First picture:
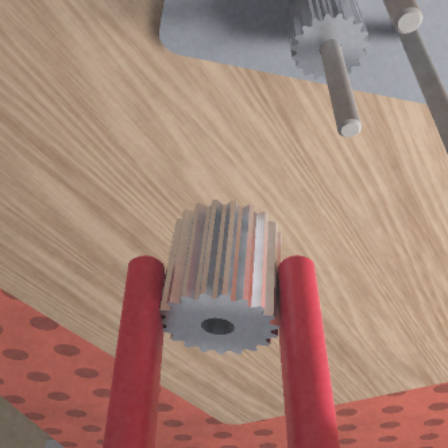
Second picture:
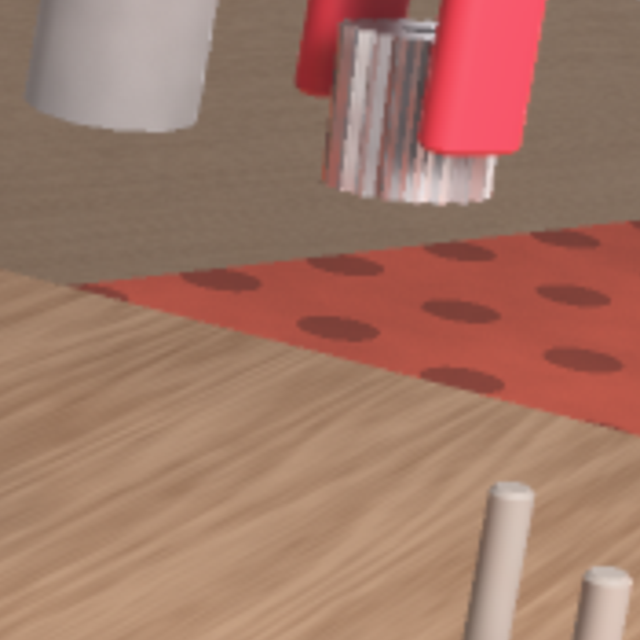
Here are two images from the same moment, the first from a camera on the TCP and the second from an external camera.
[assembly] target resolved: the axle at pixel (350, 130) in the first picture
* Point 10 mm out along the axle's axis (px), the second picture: (525,418)
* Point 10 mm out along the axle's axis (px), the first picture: (356,156)
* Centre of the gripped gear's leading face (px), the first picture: (227,235)
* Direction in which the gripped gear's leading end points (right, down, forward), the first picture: [0.09, -0.74, 0.67]
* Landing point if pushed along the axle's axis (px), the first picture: (226,136)
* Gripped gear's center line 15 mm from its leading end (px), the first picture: (221,291)
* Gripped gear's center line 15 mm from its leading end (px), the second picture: (418,86)
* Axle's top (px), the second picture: (512,486)
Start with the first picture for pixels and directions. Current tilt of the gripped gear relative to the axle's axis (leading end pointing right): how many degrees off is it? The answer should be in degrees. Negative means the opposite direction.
+5
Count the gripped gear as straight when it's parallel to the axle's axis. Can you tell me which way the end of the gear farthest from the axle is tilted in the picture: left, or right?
Left
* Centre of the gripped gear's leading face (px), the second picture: (406,188)
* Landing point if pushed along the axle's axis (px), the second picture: (367,412)
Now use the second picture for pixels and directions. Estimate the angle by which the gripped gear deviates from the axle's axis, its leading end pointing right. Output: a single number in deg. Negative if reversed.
+3
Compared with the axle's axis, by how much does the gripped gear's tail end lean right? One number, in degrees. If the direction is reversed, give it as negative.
-3
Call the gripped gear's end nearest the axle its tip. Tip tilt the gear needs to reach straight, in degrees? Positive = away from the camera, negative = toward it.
+4°
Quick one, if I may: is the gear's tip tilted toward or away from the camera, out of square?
Toward
